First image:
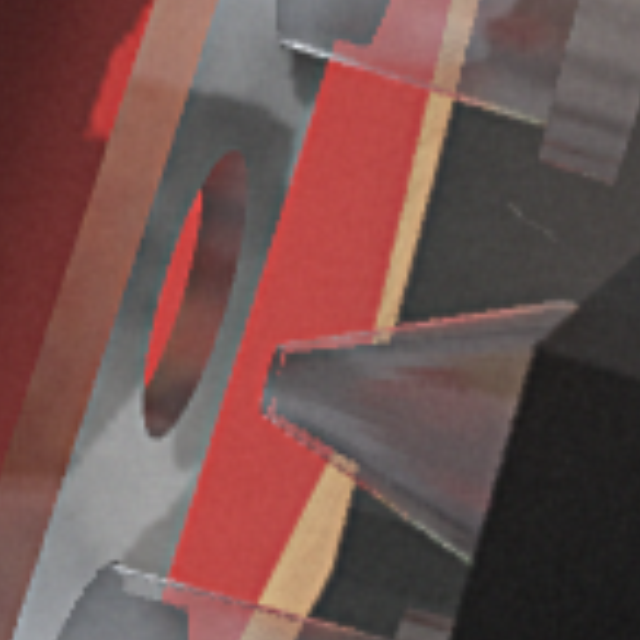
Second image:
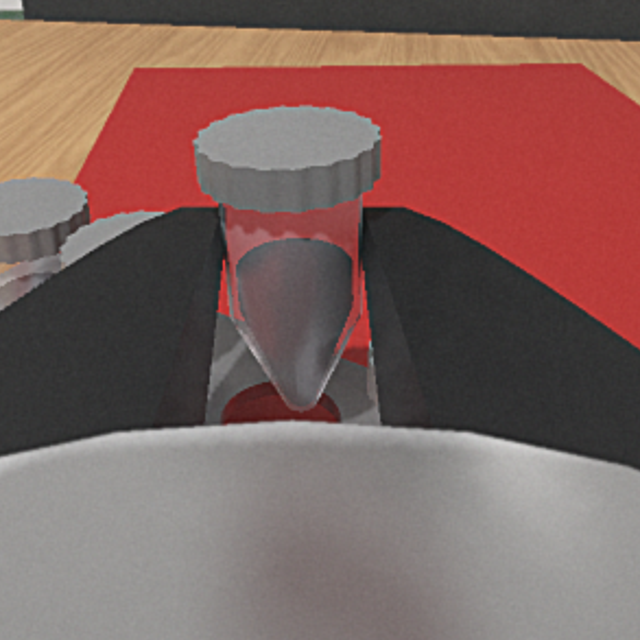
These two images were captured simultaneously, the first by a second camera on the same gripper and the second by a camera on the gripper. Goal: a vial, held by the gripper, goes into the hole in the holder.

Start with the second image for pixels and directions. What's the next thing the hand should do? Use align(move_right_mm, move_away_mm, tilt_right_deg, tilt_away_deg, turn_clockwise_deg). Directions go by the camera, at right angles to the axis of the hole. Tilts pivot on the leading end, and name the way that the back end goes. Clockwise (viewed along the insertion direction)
align(-3.9, 2.9, 3, -1, 0)
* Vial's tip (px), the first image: (271, 380)
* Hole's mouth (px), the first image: (198, 295)
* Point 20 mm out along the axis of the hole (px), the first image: (444, 368)
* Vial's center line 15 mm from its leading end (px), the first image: (458, 424)
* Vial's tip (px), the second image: (301, 400)
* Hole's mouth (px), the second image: (280, 420)
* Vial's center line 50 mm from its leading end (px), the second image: (288, 146)
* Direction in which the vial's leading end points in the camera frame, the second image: [0.05, 0.90, 0.44]
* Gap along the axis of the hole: 7 mm
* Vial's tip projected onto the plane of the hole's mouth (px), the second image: (301, 431)
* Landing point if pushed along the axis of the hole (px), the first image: (179, 353)
